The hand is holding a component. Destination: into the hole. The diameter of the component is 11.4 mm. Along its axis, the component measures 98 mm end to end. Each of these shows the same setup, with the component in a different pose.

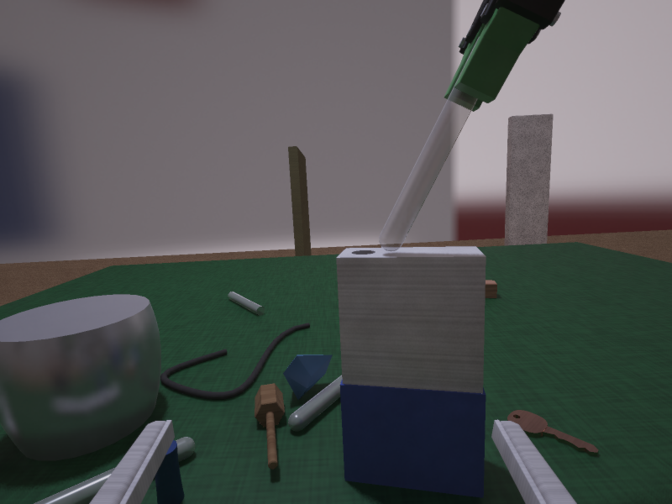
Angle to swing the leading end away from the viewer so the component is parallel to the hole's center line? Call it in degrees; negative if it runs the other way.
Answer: -1.4
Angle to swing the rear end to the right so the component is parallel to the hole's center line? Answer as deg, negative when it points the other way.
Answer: -27.8
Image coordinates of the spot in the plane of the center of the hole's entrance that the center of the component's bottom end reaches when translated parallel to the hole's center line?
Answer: (385, 254)

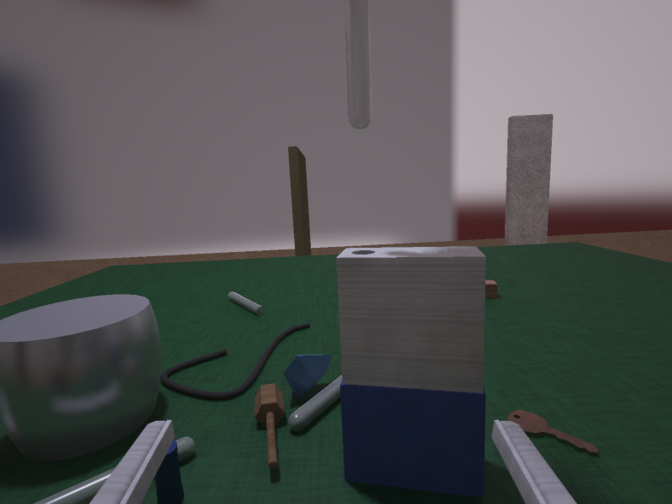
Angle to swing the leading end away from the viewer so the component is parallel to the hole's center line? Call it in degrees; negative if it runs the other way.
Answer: 0.1
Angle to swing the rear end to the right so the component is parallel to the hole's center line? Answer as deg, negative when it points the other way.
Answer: -0.4
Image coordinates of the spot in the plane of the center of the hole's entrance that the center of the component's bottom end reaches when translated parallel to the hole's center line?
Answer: (364, 249)

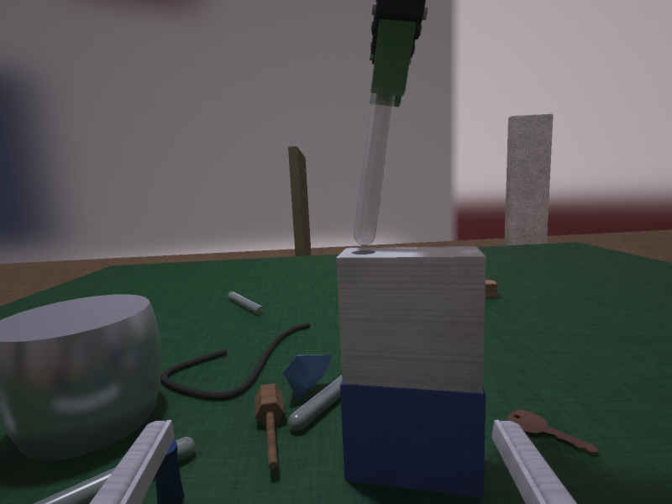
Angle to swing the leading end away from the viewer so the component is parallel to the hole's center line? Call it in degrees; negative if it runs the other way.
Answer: 2.3
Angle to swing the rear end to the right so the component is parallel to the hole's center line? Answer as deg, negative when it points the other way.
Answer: -9.6
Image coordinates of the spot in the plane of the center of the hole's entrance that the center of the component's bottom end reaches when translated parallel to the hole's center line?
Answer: (363, 248)

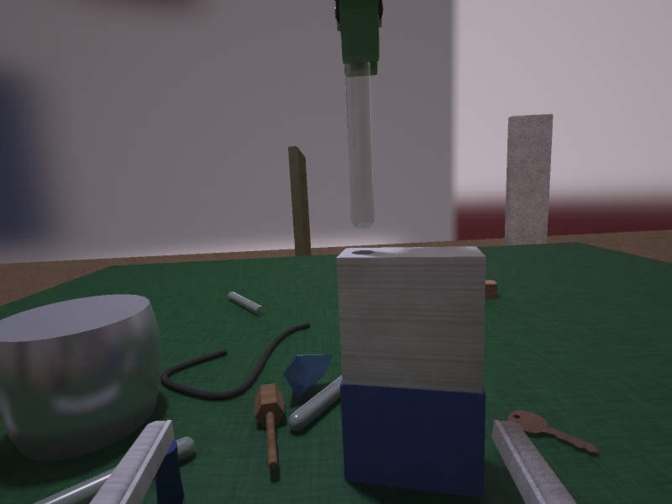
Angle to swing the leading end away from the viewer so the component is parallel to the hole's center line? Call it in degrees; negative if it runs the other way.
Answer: 0.0
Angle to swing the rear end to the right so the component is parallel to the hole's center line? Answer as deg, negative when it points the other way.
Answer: -0.1
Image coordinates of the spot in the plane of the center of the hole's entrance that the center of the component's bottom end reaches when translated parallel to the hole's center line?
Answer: (363, 252)

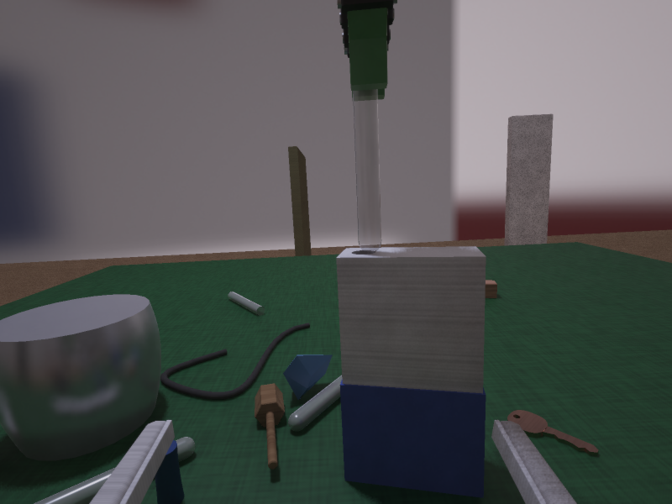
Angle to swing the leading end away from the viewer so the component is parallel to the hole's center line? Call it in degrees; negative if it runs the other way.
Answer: 1.0
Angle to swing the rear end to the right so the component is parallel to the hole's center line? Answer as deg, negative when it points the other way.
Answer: 0.0
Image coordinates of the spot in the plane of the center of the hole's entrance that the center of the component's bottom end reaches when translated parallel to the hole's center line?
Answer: (370, 252)

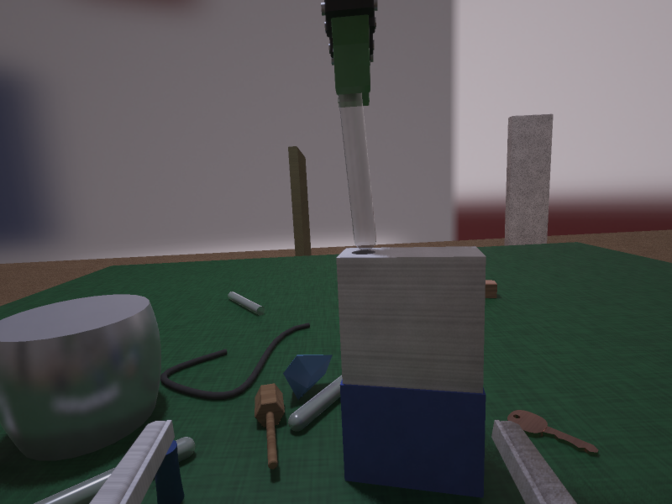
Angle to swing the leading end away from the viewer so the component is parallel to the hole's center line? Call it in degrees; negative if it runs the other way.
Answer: 1.7
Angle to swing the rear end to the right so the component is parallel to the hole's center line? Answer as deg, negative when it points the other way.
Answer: 4.0
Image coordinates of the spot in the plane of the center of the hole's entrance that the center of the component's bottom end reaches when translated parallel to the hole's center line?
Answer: (366, 250)

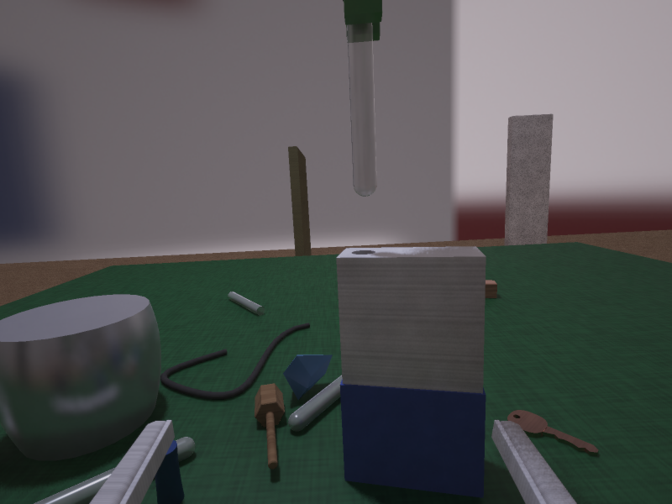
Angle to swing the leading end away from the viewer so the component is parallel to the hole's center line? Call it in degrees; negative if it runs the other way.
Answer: 0.0
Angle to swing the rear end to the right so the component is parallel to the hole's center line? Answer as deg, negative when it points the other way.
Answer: 0.0
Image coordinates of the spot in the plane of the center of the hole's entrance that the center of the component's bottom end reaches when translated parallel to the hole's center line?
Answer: (367, 252)

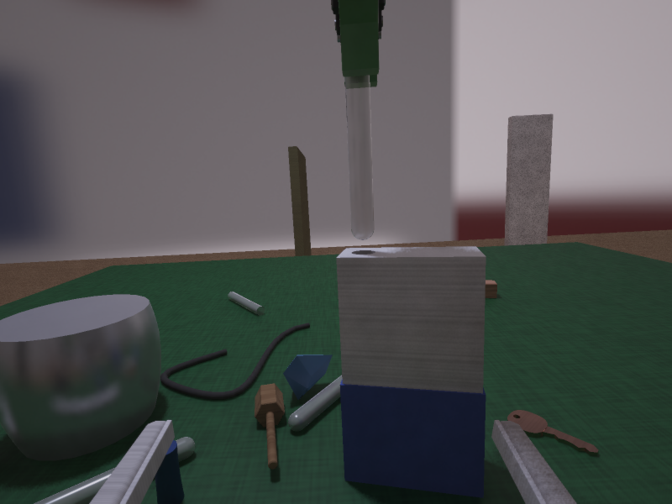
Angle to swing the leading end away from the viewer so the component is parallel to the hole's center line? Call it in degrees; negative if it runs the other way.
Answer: 0.0
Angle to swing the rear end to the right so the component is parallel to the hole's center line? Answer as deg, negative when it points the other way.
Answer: 0.0
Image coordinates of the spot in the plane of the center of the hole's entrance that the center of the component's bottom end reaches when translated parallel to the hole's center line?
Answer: (363, 252)
